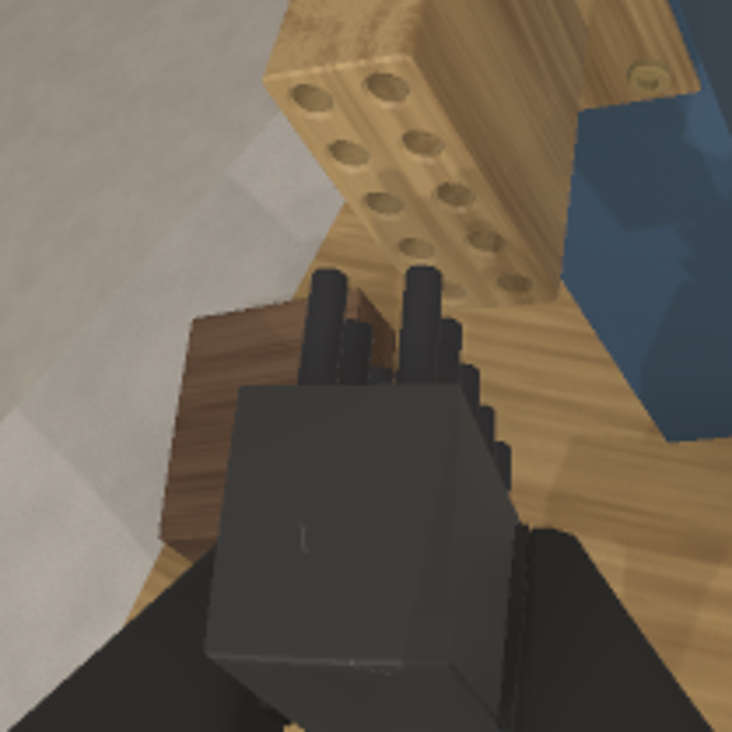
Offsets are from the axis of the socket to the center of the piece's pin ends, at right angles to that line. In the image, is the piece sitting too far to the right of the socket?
Yes

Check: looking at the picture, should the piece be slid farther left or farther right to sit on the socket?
Farther left

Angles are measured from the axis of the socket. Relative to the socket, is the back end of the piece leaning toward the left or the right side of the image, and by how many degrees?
Toward the right side, 4.5 degrees

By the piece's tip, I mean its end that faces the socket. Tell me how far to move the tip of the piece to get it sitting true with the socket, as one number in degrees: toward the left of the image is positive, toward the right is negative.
-4.5°

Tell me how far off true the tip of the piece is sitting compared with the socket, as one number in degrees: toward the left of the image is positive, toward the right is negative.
4.5°

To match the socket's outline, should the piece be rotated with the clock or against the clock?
against

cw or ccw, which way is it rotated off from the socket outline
cw

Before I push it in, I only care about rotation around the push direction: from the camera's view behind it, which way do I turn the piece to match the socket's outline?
Counterclockwise

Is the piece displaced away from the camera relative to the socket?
Yes
